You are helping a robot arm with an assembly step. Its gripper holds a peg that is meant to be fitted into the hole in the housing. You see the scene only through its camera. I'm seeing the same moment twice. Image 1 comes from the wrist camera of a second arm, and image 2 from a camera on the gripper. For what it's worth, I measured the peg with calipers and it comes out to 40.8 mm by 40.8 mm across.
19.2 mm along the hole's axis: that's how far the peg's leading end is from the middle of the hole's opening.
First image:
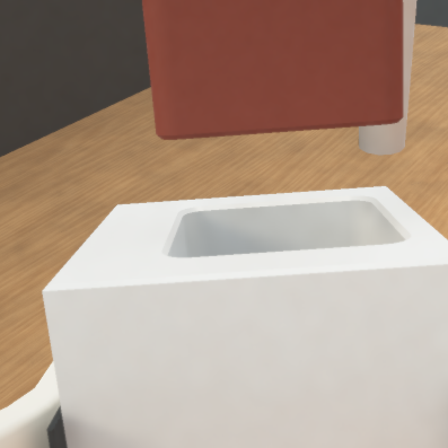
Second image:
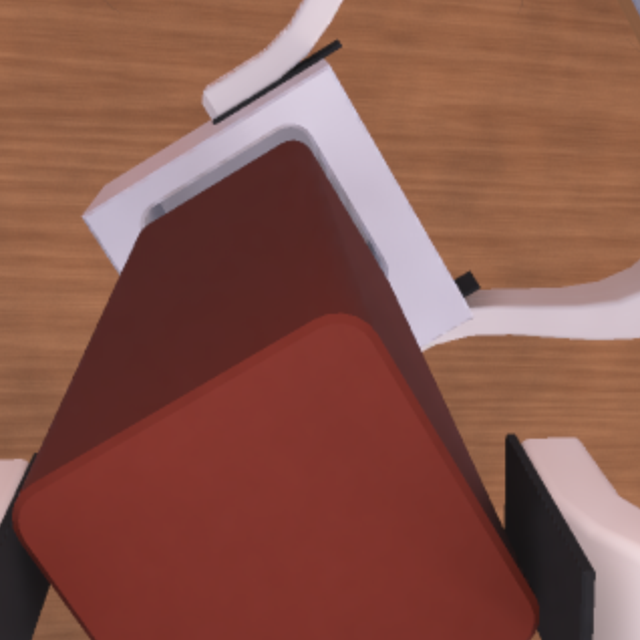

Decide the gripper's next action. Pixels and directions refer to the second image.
It's lined up and straight, so guide it straight in.

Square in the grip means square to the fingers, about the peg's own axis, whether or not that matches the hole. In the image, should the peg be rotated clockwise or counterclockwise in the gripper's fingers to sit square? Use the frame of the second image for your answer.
clockwise
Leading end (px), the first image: (275, 121)
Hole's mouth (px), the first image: (280, 222)
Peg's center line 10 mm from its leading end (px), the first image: (271, 66)
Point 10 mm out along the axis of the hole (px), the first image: (278, 171)
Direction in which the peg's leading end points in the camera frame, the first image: [0.07, 0.95, 0.29]
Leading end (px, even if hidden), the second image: (265, 268)
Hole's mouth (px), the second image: (264, 249)
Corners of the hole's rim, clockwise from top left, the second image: (135, 217), (297, 119), (392, 279), (234, 371)
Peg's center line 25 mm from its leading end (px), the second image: (266, 297)
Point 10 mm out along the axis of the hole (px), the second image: (265, 258)
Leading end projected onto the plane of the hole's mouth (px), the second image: (264, 249)
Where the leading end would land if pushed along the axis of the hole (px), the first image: (280, 222)
